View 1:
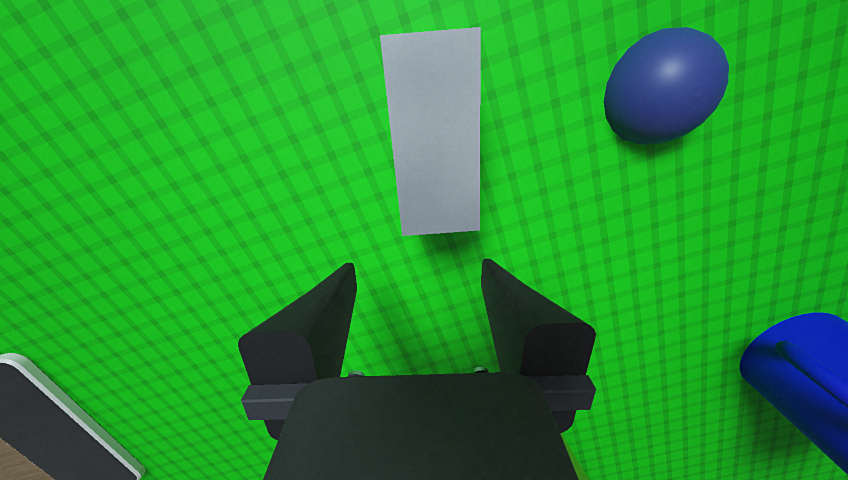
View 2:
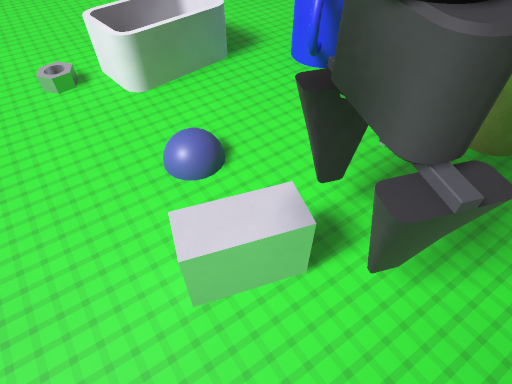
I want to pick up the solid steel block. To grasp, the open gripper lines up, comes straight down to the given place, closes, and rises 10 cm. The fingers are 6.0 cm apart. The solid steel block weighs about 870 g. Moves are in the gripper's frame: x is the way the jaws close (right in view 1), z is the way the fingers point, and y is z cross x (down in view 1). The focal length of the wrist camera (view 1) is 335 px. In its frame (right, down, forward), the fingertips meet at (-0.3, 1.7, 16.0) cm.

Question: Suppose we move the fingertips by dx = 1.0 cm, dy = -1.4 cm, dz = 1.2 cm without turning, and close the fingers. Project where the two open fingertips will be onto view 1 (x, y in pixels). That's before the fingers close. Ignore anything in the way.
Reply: (378, 238) and (499, 234)

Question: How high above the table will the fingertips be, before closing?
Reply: 2.5 cm

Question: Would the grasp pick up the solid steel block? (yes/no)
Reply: no
